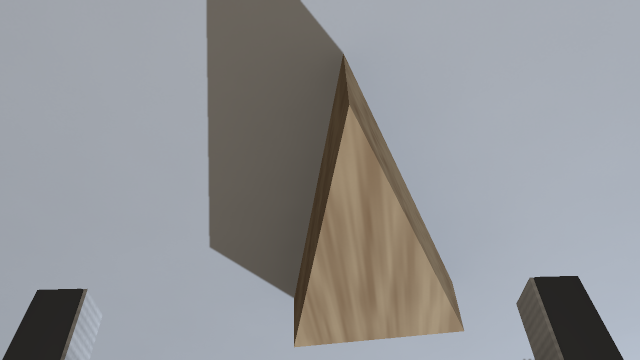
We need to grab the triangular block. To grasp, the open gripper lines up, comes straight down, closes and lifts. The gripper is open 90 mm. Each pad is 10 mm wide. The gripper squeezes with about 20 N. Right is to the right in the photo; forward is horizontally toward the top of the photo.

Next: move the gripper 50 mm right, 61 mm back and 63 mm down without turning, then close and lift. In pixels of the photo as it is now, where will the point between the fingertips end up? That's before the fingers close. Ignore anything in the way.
(440, 236)

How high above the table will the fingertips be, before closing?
12 mm

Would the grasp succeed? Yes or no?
No
